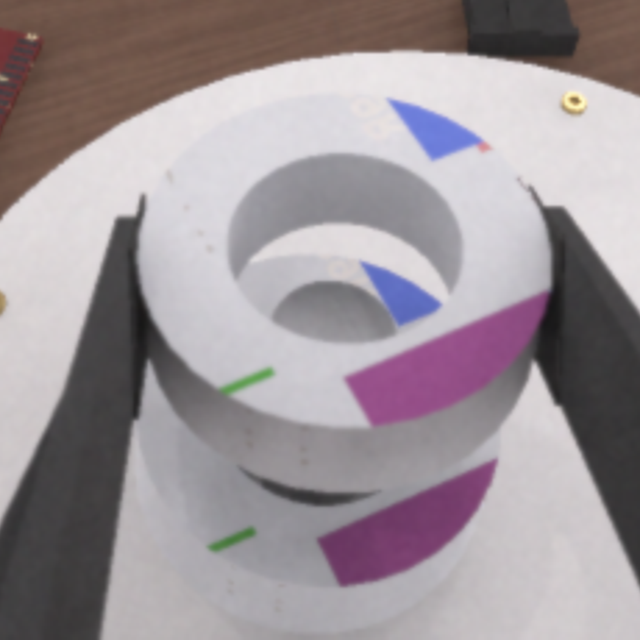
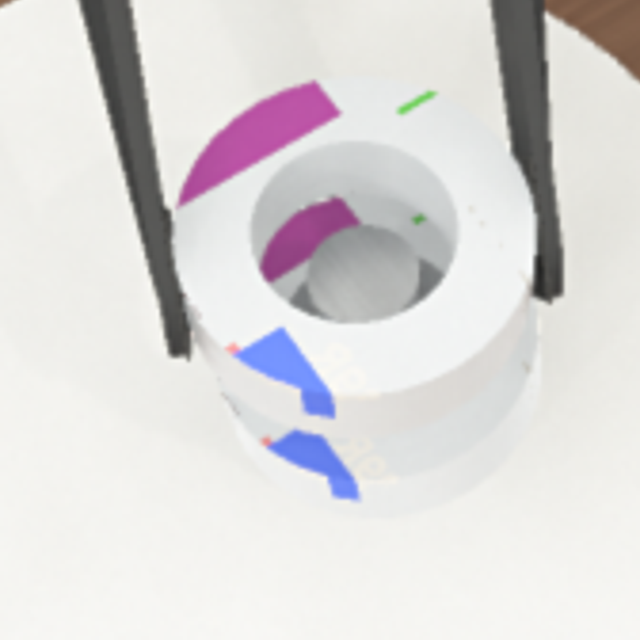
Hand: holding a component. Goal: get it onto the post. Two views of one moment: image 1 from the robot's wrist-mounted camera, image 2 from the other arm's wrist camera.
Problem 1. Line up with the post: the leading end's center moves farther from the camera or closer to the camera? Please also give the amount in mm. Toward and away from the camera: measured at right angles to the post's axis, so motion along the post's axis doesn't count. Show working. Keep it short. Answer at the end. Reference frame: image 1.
Image 1: leading end at (340, 312), post at (333, 334)
Image 2: leading end at (357, 280), post at (363, 274)
Let g be the gap along the axis, d the offset away from image 1's camera, and s the offset to the right in image 1
s ≈ 0.4 mm
In image 1 it looks 2.7 mm out along the axis: 0.54 g + 0.84 d = 2.7
In image 2 it looks -0.6 mm out along the axis: 0.5 g - 0.84 d + 0.19 s = -0.6
Solving: g = 1.9 mm, d = 2.0 mm
So: Closer, 2.0 mm

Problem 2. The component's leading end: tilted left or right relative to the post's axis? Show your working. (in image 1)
Leading end at (340, 312)
10 mm back along its center line: (343, 263)
If it were straight, that would be at (349, 265)
The difference has a component of 6.2 px left
At about 8.47 px/mm, that's 6.2 / 8.47 = 0.7 mm
Its tail end leans asin(0.7 / 10) = 4° that way, so its leading end points right
So: Right

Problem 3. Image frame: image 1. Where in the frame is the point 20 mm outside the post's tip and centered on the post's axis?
(351, 237)

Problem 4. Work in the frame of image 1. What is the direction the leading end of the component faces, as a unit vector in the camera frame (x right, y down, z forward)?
[-0.03, 0.74, 0.67]

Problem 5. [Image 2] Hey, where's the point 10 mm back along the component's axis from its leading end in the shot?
(355, 244)

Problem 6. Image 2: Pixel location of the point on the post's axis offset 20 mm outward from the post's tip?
(347, 199)

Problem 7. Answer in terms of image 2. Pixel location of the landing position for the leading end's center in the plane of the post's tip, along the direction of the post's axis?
(359, 286)

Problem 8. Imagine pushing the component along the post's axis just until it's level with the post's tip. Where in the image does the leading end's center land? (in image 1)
(339, 321)

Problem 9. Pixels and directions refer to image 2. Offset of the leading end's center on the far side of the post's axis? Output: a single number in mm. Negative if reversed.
-1.9
